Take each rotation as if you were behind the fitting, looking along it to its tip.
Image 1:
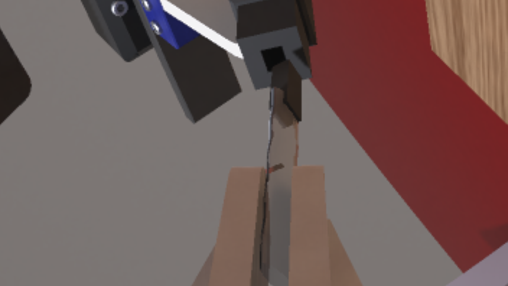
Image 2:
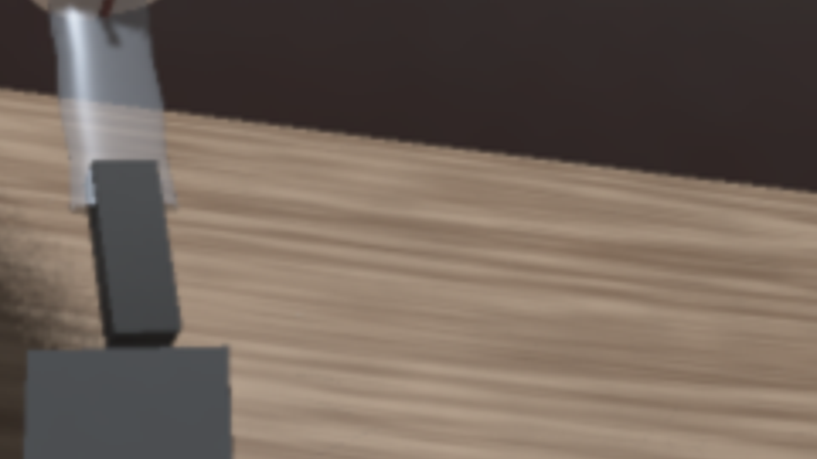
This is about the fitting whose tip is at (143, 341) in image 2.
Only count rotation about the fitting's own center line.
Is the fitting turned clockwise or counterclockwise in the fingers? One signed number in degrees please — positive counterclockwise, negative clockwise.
27

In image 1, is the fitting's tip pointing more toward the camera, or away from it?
away
